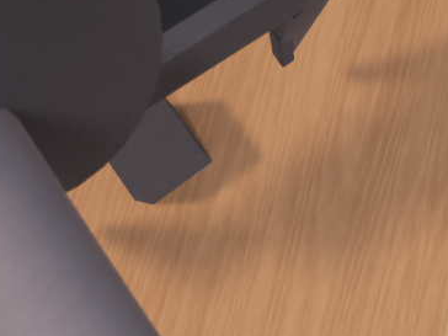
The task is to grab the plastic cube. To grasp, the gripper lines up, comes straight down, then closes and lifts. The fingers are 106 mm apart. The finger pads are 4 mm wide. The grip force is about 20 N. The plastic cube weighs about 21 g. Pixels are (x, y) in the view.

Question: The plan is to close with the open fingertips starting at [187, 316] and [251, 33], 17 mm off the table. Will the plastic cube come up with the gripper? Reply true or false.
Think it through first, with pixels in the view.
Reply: Way in: clear.
Between the pads: nothing. They close 4 mm to the side of it.
Answer: false
